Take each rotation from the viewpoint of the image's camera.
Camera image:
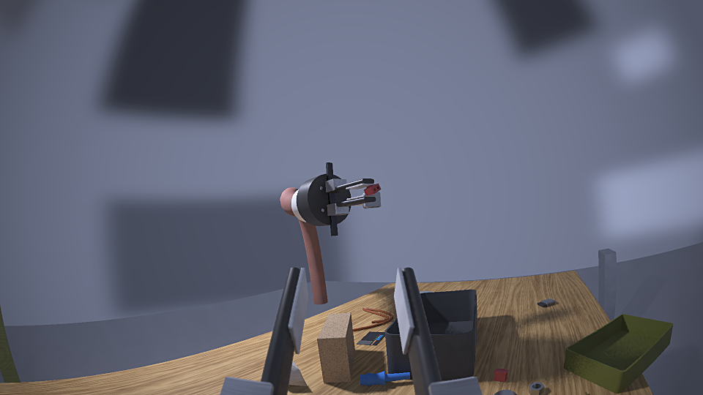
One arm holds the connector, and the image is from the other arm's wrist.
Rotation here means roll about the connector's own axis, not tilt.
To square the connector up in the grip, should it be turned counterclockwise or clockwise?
clockwise
